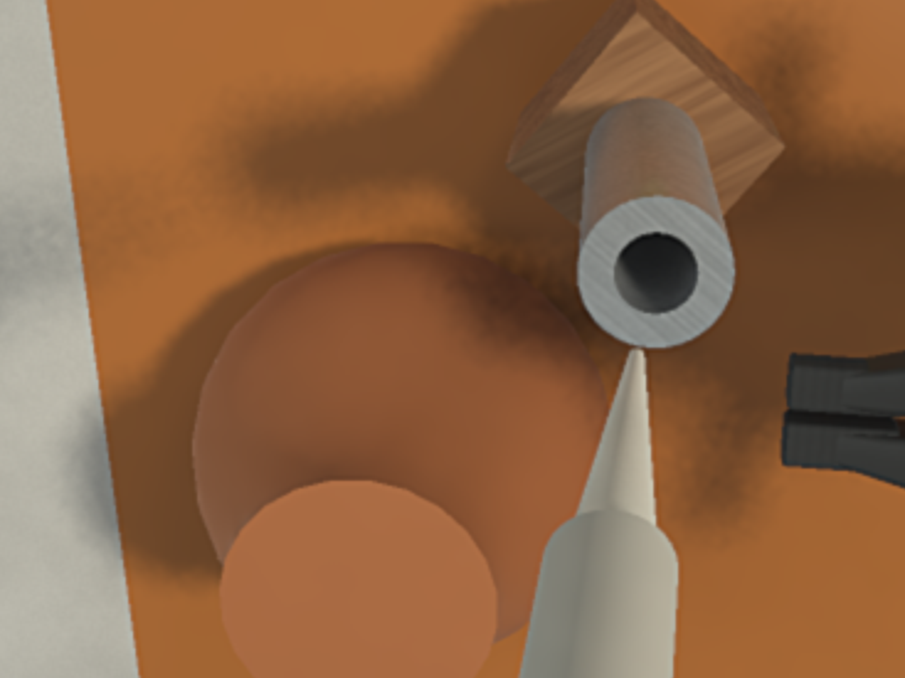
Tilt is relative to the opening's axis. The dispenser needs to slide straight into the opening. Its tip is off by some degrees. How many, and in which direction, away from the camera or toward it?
5.1 degrees, toward the camera.

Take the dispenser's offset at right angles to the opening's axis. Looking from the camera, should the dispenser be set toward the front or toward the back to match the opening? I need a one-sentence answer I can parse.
It should be set toward the front.

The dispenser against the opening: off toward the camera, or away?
away

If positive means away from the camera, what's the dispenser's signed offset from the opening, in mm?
+5 mm

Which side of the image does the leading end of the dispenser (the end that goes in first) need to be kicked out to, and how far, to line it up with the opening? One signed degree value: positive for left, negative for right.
4.2°

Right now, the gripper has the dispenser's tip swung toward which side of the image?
Right

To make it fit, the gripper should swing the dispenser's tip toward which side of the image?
Left

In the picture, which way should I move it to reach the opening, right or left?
right
